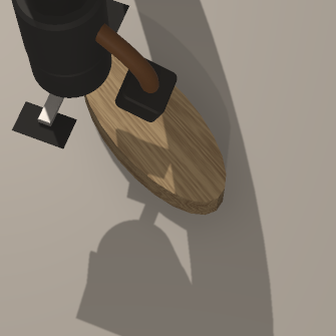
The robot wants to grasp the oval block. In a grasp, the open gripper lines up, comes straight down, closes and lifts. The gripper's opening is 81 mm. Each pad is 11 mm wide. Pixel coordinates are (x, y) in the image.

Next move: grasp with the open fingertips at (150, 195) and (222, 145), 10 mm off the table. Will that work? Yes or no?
Yes
